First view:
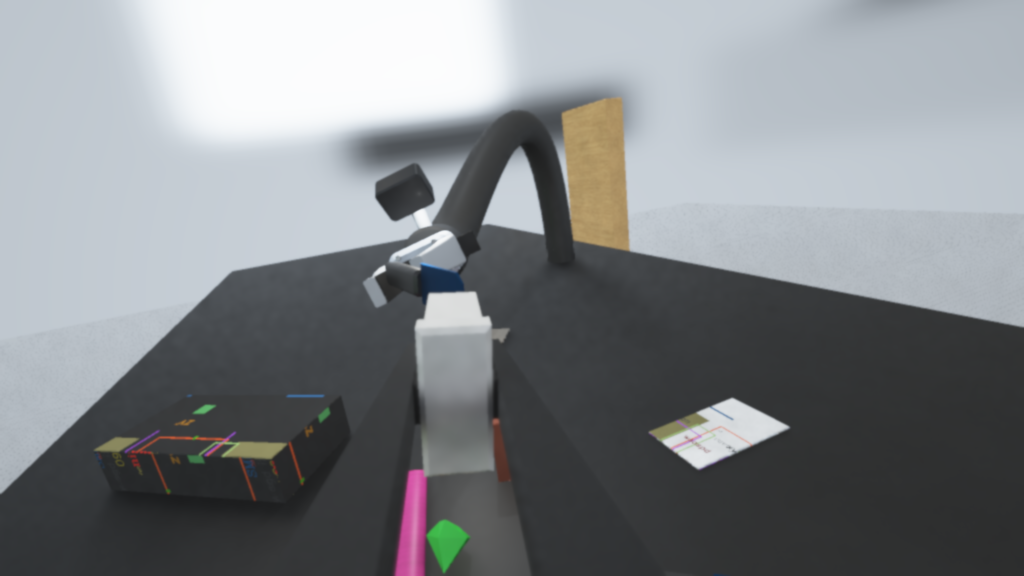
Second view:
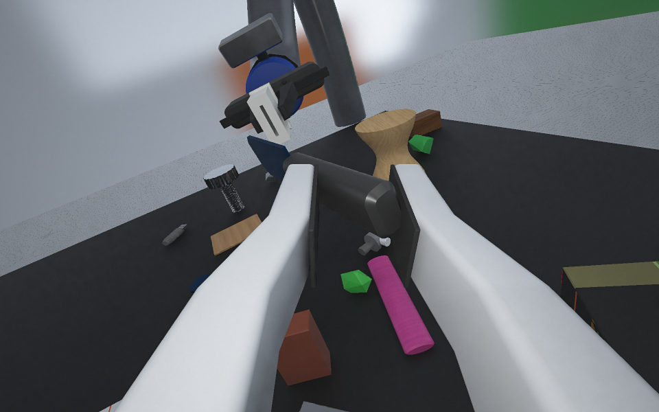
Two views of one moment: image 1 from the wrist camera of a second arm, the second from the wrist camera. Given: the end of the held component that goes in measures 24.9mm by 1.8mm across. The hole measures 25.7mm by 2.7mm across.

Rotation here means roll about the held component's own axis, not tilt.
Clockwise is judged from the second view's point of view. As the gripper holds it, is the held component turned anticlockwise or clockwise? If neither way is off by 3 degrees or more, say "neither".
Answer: anticlockwise
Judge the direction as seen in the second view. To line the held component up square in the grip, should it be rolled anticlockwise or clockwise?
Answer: clockwise
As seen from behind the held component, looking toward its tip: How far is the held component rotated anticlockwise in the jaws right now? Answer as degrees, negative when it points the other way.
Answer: 28
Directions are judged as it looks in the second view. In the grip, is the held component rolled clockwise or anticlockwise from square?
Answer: anticlockwise
